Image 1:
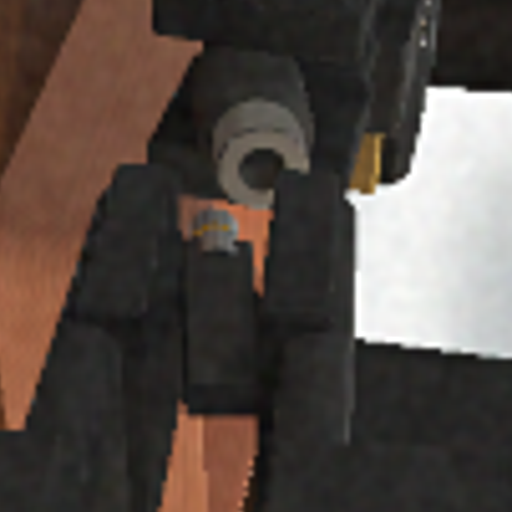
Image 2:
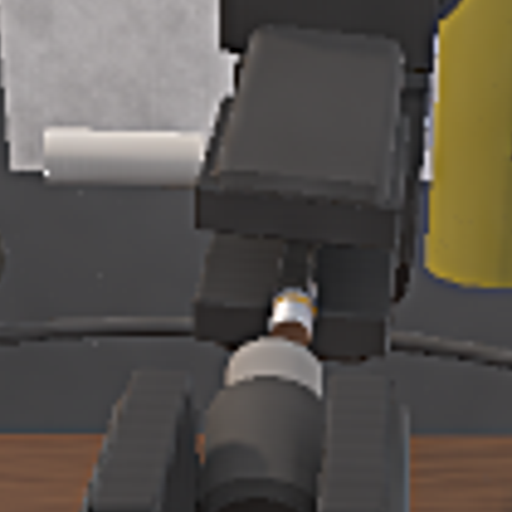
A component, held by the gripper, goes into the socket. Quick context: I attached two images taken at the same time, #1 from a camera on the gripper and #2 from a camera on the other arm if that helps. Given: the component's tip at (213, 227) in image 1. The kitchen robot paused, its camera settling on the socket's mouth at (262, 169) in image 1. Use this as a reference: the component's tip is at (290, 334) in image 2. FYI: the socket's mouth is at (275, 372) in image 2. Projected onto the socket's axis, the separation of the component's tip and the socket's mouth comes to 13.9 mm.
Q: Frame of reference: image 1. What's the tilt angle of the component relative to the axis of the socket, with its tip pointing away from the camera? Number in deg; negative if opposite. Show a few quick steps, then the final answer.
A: If it were straight, the component would be seen about 31° from end-on
It's seen about 29° from end-on
Its rear end leans 31 - 29 = 2° nearer to the camera, so its tip points further from the camera
Answer: 2
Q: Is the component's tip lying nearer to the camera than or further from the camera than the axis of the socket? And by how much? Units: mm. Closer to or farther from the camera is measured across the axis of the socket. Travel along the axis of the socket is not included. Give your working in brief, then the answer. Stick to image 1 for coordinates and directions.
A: Image 1: tip at (213, 227), socket at (262, 169)
Image 2: tip at (290, 334), socket at (275, 372)
Let g be the gap along the axis, d the offset away from image 1's camera, and s the offset to the right in image 1
s ≈ -6.2 mm
In image 1 it looks 4.9 mm out along the axis: 0.48 g + 0.87 d + 0.03 s = 4.9
In image 2 it looks 4.6 mm out along the axis: 0.67 g + 0.07 d + 0.74 s = 4.6
Solving: g = 13.9 mm, d = -1.8 mm
Answer: 1.8 mm nearer
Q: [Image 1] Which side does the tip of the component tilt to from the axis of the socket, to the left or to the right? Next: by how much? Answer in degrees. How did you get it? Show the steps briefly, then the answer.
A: Tip at (213, 227)
30 mm back along its center line: (225, 395)
If it were straight, that would be at (237, 400)
The difference has a component of 10.8 px to the left
At about 11.29 px/mm, that's 10.8 / 11.29 = 1.0 mm
Its rear end leans asin(1.0 / 30) = 2° that way, so its tip points to the right
Answer: 2° right
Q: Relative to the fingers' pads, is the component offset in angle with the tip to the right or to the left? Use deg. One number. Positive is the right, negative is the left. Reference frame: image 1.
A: -7
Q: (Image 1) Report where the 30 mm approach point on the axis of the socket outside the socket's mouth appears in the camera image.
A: (291, 319)
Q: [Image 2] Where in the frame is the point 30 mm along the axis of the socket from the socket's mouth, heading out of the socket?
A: (291, 207)
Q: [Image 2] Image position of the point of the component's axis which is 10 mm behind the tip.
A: (296, 283)
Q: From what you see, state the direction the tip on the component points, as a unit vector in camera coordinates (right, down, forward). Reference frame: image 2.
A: [-0.02, 0.73, -0.68]
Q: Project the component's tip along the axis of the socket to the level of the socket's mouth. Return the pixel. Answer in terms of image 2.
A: (283, 415)
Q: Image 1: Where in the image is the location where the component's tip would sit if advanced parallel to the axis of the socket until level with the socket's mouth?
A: (205, 163)
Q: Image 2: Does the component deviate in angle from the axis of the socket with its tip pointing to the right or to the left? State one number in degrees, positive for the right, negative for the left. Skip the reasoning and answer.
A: -1
